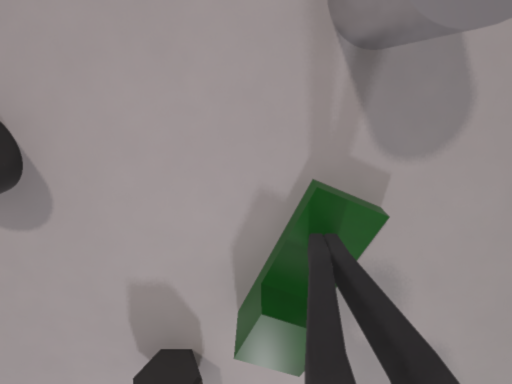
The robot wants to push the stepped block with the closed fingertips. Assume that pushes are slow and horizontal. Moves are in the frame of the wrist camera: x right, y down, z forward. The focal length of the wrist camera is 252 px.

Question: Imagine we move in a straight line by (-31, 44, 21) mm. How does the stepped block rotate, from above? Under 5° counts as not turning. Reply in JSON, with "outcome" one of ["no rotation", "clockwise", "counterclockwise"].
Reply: {"outcome": "counterclockwise"}
